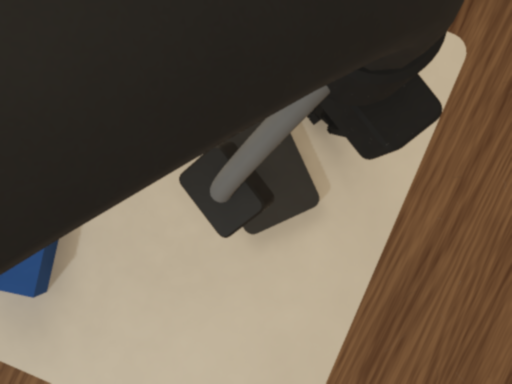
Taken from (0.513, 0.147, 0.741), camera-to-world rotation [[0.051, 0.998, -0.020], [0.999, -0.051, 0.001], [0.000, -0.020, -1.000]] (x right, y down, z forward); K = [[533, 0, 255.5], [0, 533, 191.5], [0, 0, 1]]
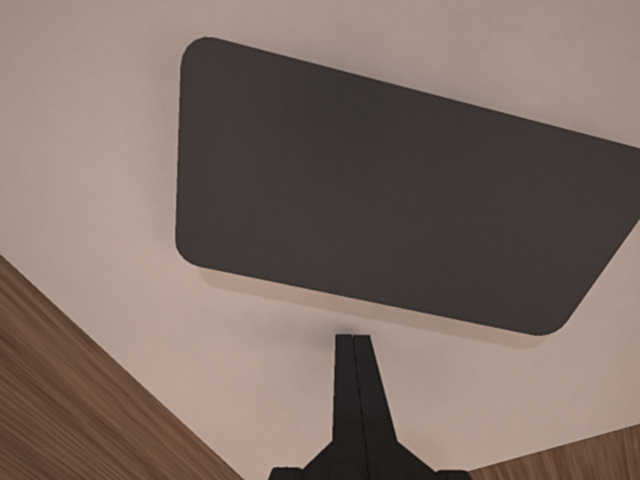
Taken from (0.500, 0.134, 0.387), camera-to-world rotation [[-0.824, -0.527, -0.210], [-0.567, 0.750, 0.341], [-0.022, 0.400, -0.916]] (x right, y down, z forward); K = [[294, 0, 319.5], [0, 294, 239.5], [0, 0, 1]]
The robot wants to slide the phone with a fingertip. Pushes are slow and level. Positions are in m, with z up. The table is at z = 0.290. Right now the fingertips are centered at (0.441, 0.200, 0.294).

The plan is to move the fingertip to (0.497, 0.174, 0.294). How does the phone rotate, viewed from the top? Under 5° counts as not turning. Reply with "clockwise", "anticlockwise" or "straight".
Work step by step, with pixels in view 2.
The push goes from (352, 346) to (266, 224).
In view 2, it goes mostly up.
The center of mass is at (401, 211).
The push's line passes left of the center of mass.
Pushing up, left of the center of mass, turns it clockwise.
Answer: clockwise
